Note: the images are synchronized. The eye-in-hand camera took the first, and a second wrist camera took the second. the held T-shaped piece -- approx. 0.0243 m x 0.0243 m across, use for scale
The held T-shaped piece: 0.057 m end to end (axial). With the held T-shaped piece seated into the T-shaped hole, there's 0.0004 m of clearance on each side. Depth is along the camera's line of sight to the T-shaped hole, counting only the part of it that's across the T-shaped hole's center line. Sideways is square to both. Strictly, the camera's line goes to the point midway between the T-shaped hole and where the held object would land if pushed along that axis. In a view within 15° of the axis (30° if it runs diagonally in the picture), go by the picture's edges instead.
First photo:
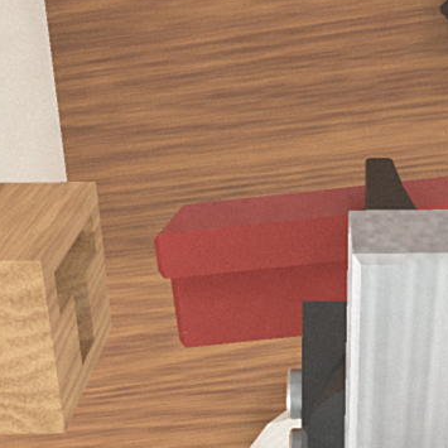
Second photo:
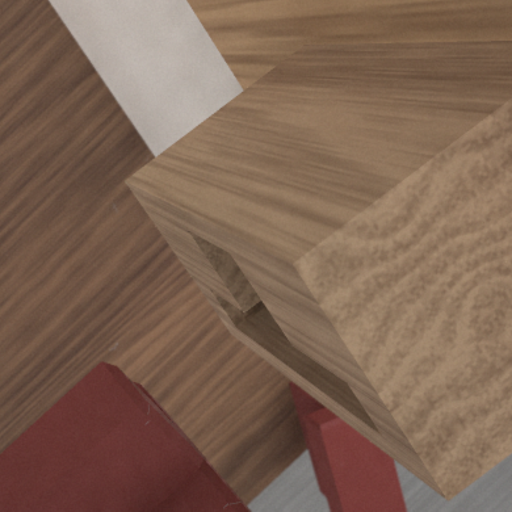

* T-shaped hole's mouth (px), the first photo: (81,298)
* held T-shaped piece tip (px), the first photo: (174,280)
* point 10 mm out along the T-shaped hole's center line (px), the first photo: (132,298)
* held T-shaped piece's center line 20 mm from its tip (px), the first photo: (277,269)
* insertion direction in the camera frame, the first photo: [-1.00, 0.01, 0.00]
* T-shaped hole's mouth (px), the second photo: (253,308)
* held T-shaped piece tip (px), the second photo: (170,422)
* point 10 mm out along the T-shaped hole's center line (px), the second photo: (196,352)
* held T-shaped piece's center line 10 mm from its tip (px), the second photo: (117,471)
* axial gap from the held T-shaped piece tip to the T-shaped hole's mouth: 19 mm
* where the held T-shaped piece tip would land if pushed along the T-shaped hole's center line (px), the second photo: (279,339)
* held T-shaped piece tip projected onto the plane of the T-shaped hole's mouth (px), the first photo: (76,281)
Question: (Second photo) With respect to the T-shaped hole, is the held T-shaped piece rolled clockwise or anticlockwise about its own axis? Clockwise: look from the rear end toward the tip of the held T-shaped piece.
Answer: clockwise
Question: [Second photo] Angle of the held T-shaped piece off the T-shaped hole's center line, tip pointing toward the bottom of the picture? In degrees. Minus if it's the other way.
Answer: -4
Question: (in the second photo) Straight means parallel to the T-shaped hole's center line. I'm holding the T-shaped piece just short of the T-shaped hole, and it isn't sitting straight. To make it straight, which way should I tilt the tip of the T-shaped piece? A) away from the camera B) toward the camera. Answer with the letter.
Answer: A
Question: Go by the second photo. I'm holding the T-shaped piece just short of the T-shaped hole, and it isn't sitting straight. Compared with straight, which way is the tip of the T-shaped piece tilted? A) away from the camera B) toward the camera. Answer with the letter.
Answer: B
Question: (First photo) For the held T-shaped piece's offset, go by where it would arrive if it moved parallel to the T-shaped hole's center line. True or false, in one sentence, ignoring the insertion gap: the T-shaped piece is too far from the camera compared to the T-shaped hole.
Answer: False, it is not too far from the camera.
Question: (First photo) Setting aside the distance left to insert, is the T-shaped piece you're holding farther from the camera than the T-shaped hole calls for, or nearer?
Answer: Nearer
